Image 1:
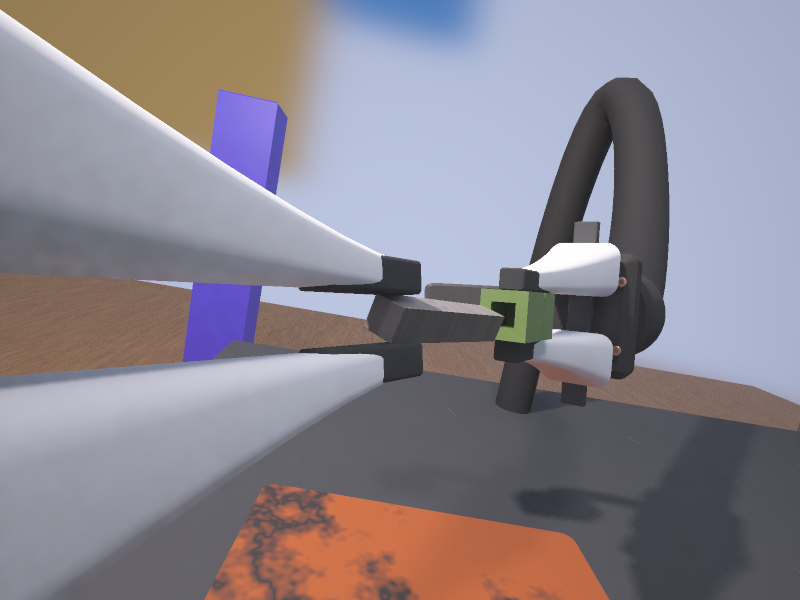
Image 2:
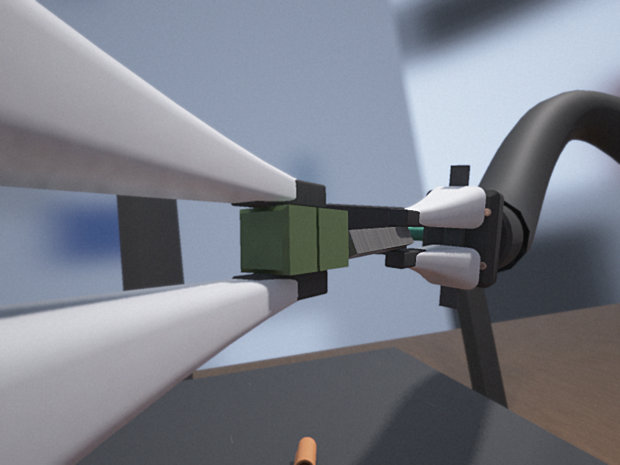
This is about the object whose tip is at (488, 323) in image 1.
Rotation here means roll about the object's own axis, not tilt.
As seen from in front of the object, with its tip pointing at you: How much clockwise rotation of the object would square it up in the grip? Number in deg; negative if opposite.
+25.8

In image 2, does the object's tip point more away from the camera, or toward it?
toward
